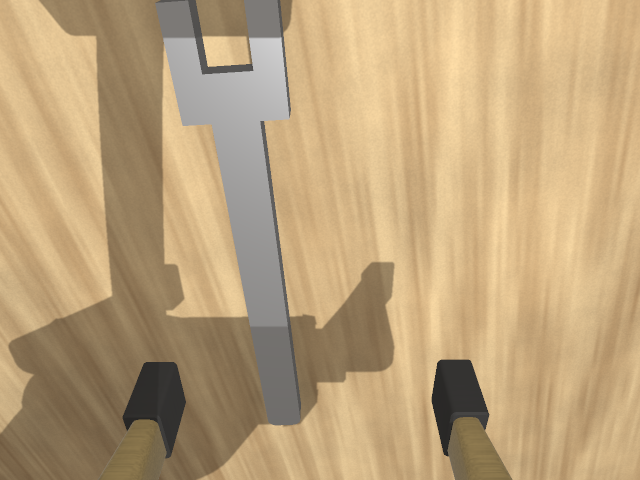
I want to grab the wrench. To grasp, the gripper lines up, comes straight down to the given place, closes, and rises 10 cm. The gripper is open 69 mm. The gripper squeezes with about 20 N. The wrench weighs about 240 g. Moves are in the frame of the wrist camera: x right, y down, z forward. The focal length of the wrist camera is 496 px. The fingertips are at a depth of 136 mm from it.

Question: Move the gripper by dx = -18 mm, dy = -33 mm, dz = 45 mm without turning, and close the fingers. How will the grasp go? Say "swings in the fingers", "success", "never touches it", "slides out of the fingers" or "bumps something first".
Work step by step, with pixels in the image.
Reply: Open fingertips: (165, 257) and (354, 255)
Their height above the table: 13 mm
Way in: clear.
Between the pads: nothing. They close 3 mm short of it.
Answer: never touches it

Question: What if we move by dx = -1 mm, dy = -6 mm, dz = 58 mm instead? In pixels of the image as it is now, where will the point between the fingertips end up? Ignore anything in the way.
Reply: (308, 323)

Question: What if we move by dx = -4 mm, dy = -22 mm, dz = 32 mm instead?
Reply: (299, 288)

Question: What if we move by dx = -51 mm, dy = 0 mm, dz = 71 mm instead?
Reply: (190, 332)

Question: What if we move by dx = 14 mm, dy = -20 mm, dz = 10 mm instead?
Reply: (355, 302)

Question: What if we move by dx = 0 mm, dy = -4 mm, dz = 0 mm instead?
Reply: (307, 368)

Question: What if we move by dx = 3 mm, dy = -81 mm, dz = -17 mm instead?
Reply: (316, 62)

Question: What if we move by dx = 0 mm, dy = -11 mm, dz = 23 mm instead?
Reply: (309, 325)

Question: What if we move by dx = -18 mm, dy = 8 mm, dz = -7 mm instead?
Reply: (237, 420)
